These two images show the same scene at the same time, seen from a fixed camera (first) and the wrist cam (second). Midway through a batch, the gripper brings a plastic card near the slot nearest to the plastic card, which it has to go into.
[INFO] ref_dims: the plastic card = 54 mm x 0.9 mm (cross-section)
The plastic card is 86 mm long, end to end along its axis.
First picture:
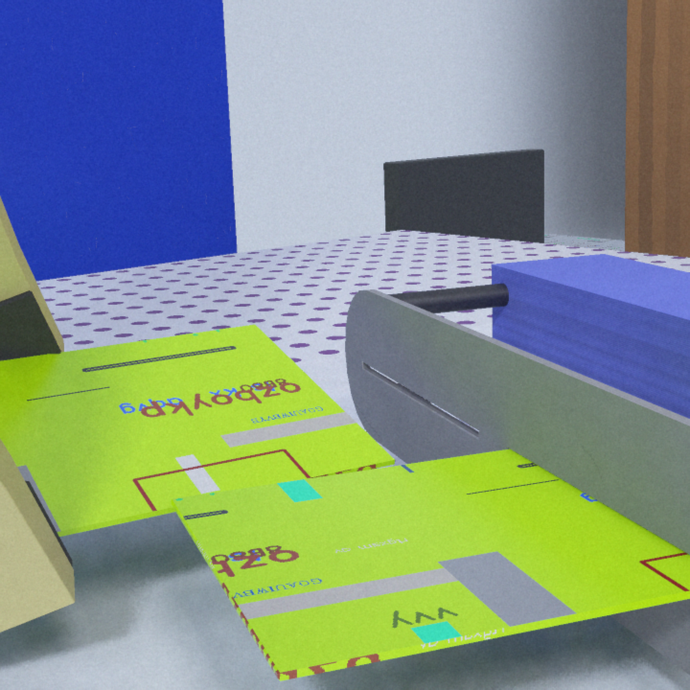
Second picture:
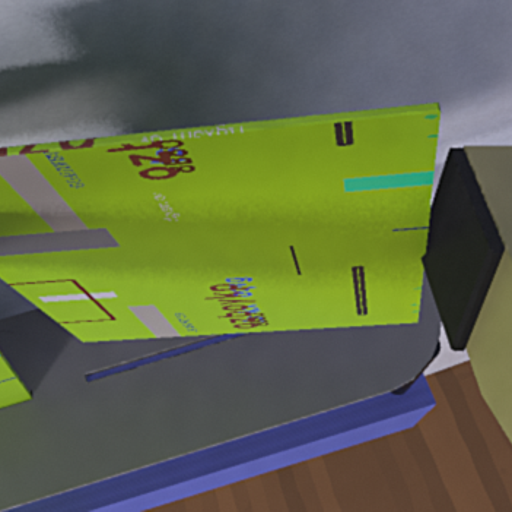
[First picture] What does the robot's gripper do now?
Tilt the plastic card's back end 3° up in the image and 9° farther from the camera, pivoting on its leading end. Roll it 15° counterclockwise, as seen from its back end. Shift the plastic card 3.7 mm down in the image and 0.7 mm farther from the camera. Then slide it straight in.
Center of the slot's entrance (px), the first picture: (413, 396)
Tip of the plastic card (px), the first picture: (318, 387)
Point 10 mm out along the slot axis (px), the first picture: (361, 402)
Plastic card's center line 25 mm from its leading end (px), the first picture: (185, 410)
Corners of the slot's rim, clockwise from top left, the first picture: (364, 363), (475, 429), (475, 436), (364, 369)
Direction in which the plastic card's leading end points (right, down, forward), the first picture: [0.88, -0.14, 0.45]
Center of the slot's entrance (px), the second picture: (232, 333)
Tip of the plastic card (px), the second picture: (244, 329)
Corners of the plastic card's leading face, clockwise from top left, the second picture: (91, 336), (407, 317), (408, 323), (91, 341)
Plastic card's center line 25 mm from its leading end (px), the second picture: (223, 293)
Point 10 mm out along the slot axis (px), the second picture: (233, 319)
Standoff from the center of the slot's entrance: 17.8 mm
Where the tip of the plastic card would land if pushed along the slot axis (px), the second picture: (240, 354)
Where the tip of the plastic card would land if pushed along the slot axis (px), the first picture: (412, 375)
